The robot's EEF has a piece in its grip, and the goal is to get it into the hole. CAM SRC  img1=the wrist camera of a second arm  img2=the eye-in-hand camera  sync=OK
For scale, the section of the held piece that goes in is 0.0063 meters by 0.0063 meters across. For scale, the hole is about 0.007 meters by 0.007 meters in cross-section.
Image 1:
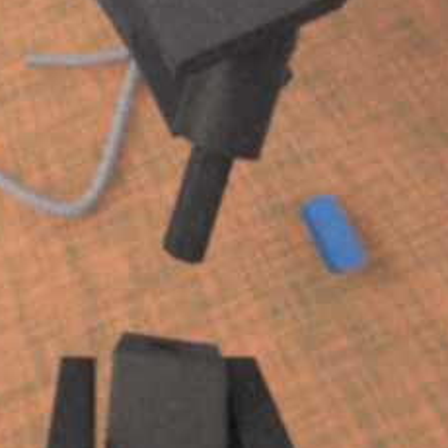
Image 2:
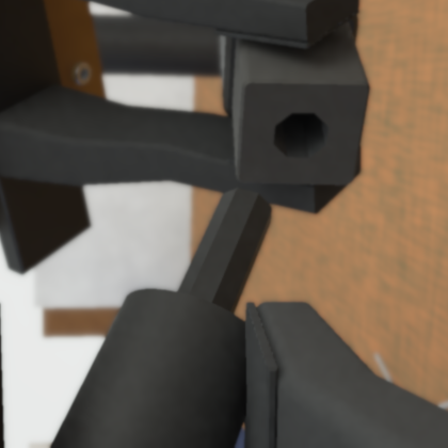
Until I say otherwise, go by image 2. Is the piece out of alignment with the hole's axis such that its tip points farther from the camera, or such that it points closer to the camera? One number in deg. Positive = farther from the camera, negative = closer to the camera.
-11
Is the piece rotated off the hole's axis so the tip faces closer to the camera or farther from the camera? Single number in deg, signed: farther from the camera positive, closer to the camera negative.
-11
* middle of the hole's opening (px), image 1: [169, 347]
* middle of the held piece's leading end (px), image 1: [182, 252]
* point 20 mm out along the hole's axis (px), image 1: [175, 212]
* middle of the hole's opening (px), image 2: [300, 135]
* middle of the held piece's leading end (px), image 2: [247, 206]
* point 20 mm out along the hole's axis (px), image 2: [318, 232]
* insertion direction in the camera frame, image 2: [0.03, -0.60, 0.80]
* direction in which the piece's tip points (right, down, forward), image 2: [0.37, -0.73, 0.57]
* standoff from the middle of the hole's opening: 14 mm
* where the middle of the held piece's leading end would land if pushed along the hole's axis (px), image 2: [242, 142]
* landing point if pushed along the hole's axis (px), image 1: [178, 358]
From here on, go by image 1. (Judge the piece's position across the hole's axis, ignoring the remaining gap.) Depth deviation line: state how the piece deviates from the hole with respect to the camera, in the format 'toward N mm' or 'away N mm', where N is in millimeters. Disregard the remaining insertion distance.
toward 8 mm
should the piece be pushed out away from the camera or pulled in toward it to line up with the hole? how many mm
pushed out away from the camera, 8 mm
